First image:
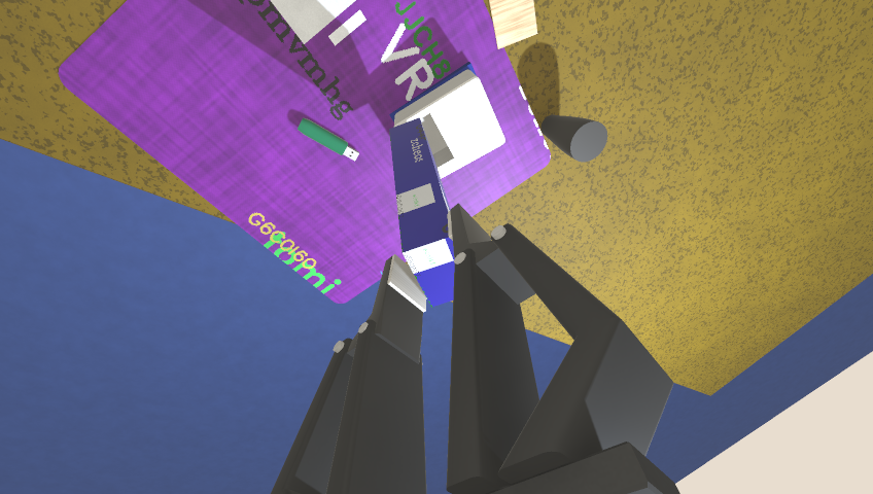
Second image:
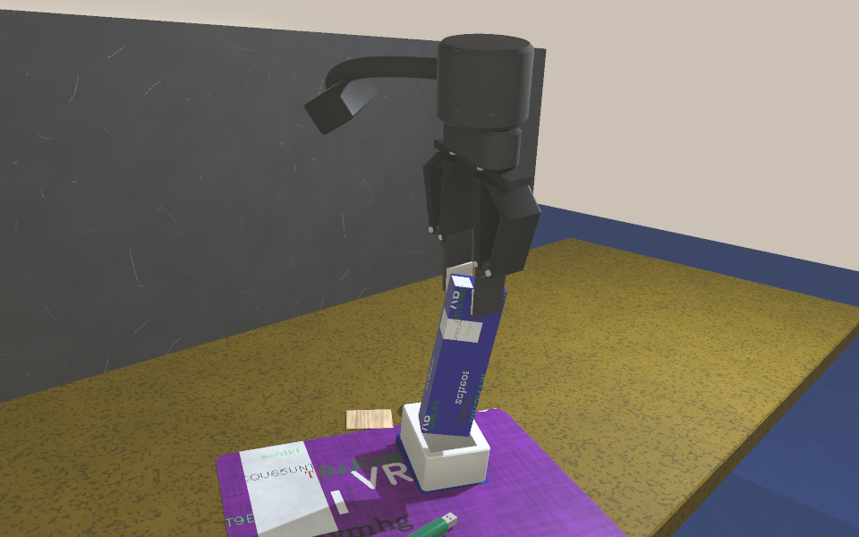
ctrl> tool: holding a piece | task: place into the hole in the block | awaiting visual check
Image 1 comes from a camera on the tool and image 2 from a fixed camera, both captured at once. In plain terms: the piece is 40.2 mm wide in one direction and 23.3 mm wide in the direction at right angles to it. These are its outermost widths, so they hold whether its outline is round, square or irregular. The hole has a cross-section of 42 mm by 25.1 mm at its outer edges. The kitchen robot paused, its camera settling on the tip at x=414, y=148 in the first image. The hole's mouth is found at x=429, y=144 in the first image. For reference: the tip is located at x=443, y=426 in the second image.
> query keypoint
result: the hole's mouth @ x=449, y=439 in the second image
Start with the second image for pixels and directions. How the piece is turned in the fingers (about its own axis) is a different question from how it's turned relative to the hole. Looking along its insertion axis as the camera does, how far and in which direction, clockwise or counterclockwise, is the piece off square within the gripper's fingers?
It's 24° clockwise off square in the fingers.
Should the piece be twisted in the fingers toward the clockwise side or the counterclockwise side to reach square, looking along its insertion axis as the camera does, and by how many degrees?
the counterclockwise side, 24 degrees
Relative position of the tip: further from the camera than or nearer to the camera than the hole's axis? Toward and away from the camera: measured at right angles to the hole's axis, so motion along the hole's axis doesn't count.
Nearer
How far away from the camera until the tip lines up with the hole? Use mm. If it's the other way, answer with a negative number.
12
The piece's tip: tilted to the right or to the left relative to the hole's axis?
Left
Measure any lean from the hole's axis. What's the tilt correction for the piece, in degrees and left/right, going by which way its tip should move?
6° right
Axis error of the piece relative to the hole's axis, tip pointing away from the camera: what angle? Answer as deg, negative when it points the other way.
-3
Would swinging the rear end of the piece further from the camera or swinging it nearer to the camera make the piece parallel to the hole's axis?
Nearer
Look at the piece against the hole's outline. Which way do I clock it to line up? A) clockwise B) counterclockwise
B
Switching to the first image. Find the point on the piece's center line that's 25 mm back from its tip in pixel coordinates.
x=417, y=163
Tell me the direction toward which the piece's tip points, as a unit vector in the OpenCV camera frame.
[-0.15, -0.65, 0.74]
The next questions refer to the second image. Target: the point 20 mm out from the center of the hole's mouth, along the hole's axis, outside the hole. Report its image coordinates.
x=451, y=420
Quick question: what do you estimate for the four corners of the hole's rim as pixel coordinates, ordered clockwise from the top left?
x=421, y=433, x=466, y=427, x=477, y=445, x=430, y=452
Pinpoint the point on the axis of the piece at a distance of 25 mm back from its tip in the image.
x=449, y=401
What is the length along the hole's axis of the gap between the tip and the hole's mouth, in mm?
23 mm
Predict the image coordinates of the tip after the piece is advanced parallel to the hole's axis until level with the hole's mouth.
x=440, y=448
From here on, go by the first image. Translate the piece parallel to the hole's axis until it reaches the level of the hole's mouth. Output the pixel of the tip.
x=413, y=138
